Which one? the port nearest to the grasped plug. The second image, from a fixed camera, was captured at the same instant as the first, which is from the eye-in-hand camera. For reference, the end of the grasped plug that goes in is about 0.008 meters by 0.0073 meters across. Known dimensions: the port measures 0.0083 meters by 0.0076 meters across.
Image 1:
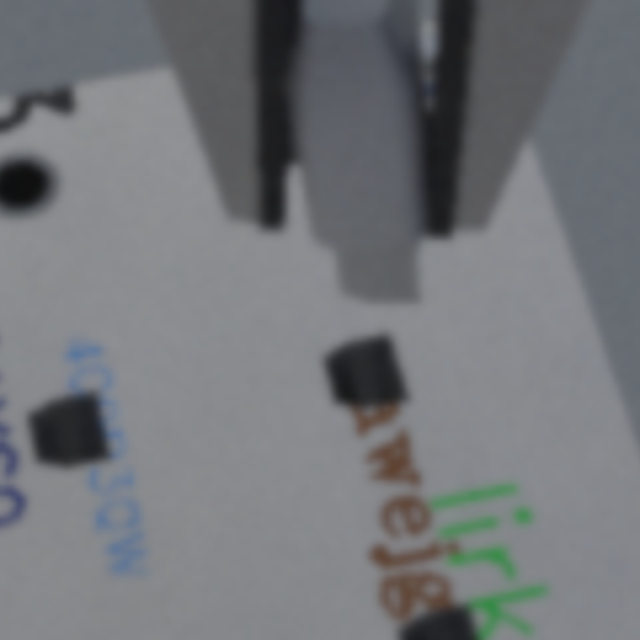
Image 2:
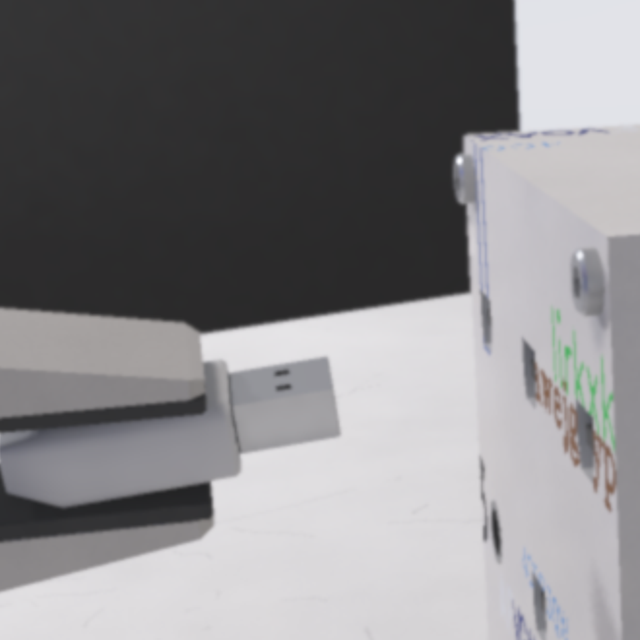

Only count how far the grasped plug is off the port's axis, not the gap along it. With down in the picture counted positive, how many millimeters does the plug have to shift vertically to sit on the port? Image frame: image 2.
-0.8 mm
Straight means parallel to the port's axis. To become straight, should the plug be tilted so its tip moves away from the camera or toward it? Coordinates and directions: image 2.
It should be tilted so its tip moves away from the camera.
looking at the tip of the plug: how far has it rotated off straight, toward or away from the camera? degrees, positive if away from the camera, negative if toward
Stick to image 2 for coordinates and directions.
-4°
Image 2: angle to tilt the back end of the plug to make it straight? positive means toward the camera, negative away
+4°
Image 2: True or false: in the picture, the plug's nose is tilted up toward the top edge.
True
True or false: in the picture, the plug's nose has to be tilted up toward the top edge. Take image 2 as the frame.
False
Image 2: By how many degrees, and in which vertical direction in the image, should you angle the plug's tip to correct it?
5° down
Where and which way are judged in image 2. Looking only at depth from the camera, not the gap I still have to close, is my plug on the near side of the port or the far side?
It's on the near side.
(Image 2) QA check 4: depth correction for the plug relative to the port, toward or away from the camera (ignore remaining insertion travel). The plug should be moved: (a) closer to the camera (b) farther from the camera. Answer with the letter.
b
